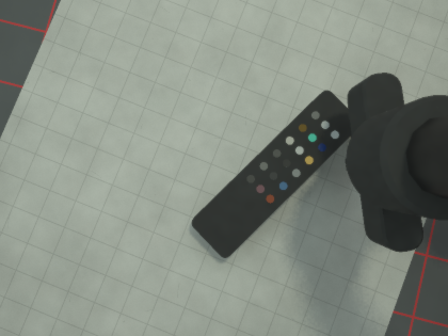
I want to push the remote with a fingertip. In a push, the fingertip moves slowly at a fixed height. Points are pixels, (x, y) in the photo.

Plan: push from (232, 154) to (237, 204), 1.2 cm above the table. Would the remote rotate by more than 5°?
Yes.
